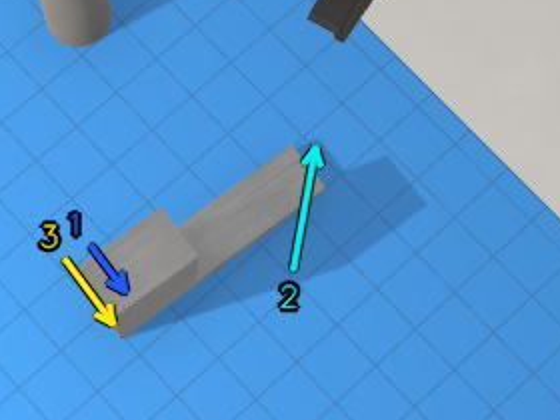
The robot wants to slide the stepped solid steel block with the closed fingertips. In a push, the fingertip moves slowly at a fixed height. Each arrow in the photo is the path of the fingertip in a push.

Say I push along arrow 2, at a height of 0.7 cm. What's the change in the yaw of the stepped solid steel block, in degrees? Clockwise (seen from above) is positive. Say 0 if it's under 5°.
-10
